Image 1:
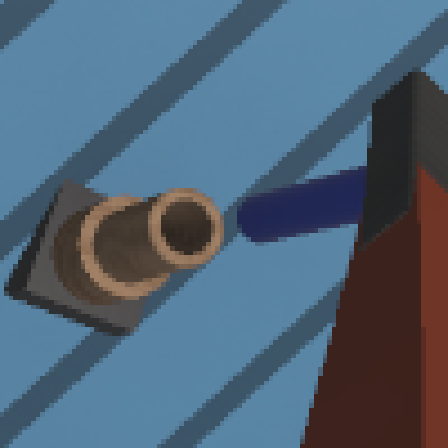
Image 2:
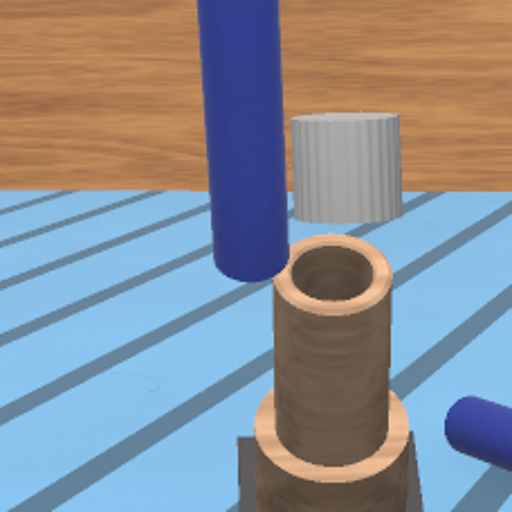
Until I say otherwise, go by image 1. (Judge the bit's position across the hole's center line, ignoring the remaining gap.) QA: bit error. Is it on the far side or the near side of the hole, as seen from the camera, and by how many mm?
Far side, 8.0 mm
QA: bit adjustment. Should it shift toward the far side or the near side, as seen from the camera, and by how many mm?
Near side, 8.0 mm
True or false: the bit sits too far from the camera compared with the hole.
True
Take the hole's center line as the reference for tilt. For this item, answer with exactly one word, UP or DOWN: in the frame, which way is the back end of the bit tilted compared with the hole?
DOWN
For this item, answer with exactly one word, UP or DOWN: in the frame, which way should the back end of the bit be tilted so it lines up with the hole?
UP
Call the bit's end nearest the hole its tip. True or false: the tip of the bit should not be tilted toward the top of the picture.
True
